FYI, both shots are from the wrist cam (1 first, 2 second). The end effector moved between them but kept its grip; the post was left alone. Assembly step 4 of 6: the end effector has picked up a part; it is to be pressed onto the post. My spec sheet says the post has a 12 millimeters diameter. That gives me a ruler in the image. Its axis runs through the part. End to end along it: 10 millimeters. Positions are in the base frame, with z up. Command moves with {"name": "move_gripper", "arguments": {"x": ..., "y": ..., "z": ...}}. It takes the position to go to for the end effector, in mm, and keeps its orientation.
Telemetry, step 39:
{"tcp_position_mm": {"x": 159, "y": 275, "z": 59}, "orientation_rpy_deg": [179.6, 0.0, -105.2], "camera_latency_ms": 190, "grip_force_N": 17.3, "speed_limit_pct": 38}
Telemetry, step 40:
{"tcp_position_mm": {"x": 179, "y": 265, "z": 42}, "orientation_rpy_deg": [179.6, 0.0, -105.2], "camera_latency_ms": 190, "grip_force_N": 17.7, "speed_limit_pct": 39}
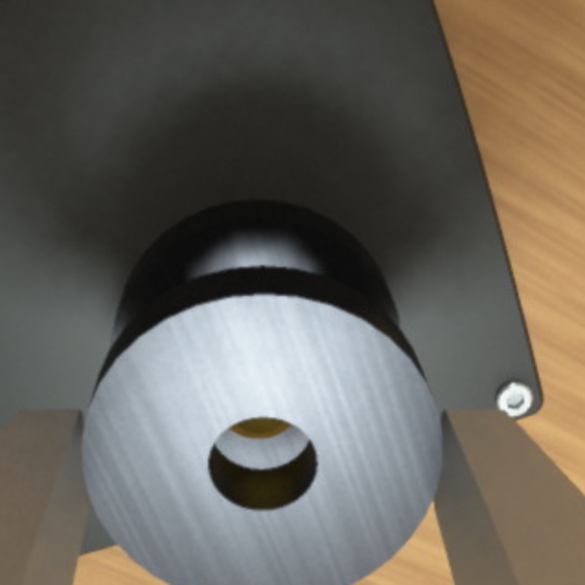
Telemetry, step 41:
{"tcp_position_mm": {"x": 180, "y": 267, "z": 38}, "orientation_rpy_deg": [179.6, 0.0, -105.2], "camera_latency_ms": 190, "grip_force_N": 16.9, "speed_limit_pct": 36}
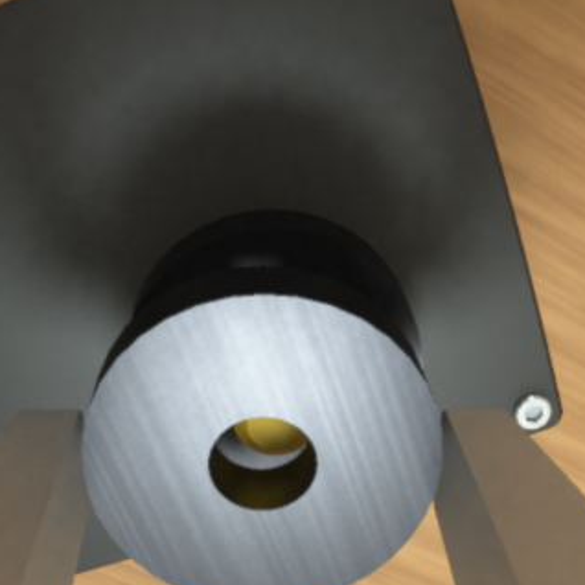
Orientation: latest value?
[179.6, 0.0, -105.2]
